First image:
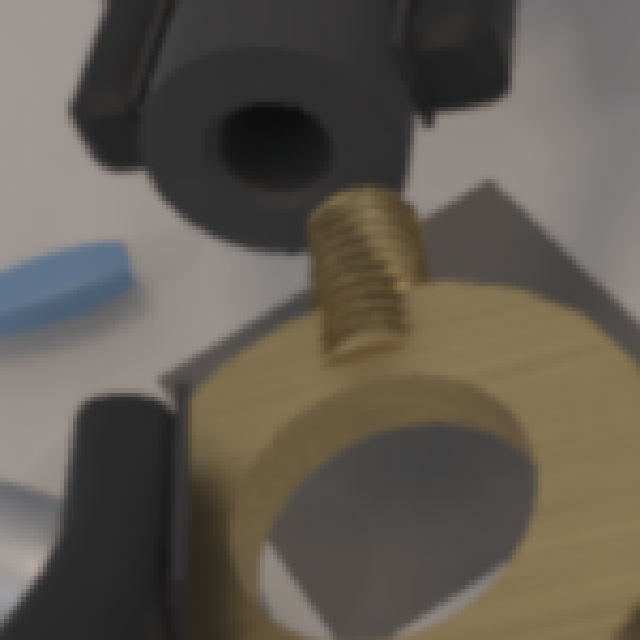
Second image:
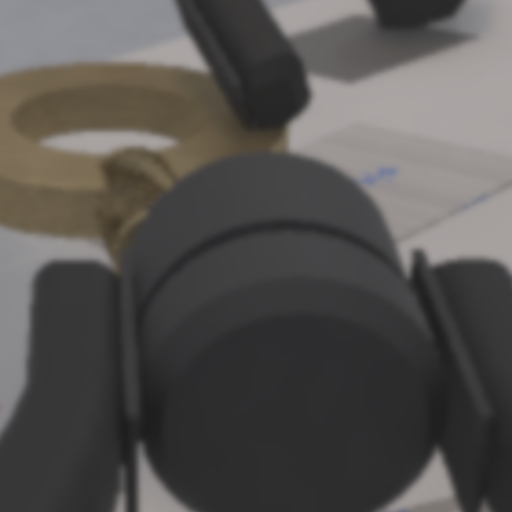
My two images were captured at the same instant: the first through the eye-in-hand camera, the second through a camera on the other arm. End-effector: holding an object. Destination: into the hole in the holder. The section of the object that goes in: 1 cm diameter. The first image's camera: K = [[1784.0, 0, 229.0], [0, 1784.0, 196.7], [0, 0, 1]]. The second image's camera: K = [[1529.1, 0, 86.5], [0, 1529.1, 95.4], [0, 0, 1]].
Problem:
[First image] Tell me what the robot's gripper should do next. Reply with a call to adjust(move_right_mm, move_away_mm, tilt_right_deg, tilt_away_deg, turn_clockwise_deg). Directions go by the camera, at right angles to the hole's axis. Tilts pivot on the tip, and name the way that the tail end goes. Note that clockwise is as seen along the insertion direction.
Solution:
adjust(-8.9, 1.3, -10, 1, 0)
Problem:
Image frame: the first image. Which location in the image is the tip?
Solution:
(364, 228)
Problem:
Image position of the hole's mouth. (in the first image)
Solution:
(272, 155)
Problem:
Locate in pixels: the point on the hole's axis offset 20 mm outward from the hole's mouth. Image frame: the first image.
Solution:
(237, 319)
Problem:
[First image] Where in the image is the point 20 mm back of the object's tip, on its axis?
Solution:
(382, 411)
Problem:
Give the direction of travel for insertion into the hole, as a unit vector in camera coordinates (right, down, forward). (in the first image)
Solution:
[0.16, -0.67, 0.73]
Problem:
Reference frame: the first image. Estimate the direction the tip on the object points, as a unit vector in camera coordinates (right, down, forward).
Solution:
[-0.01, -0.68, 0.74]
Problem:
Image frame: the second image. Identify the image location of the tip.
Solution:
(162, 254)
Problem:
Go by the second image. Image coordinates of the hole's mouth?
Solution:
(261, 271)
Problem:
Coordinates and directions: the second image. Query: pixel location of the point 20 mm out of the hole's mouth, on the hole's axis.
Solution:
(240, 174)
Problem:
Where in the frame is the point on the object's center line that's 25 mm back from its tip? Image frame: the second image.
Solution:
(117, 159)
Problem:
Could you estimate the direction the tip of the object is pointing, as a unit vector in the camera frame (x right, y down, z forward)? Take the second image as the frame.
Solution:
[0.16, 0.33, -0.93]
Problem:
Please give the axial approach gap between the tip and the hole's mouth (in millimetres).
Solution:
8
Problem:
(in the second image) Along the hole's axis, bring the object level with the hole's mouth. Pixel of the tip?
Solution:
(167, 299)
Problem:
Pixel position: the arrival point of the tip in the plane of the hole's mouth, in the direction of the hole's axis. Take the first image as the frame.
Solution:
(374, 163)
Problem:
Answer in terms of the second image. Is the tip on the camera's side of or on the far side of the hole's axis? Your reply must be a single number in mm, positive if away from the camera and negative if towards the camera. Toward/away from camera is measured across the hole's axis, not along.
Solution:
1
